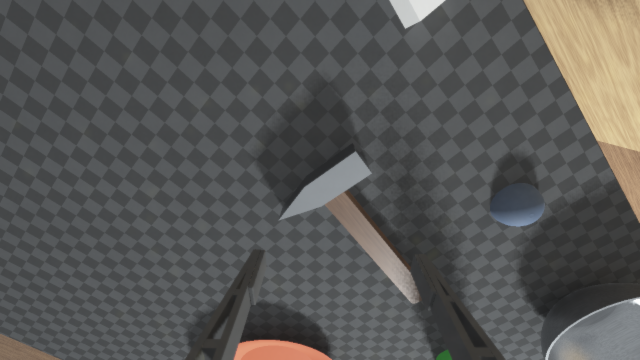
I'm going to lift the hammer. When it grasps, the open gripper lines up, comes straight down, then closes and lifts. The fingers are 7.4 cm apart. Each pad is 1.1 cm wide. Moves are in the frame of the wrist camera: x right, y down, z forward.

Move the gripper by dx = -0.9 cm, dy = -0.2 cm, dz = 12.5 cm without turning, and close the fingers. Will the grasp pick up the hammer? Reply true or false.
false
